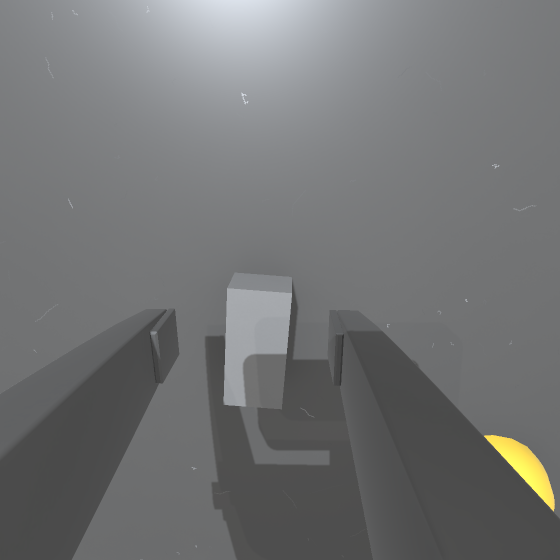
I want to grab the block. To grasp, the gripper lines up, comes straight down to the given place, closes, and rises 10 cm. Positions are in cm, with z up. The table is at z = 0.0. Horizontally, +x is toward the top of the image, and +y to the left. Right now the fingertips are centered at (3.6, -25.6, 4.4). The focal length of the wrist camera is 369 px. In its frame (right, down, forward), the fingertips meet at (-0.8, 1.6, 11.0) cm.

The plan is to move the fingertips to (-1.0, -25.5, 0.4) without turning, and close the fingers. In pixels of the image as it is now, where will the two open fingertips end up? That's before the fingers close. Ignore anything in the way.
(209, 386) and (311, 387)

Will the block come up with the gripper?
Yes

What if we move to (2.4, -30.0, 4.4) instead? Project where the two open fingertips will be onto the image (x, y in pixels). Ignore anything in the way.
(320, 370) and (468, 372)

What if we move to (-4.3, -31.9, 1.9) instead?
(356, 476) and (462, 478)

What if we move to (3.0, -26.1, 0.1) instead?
(219, 301) and (328, 301)

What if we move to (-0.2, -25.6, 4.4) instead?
(187, 435) and (323, 437)

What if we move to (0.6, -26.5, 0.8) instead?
(229, 359) and (337, 360)
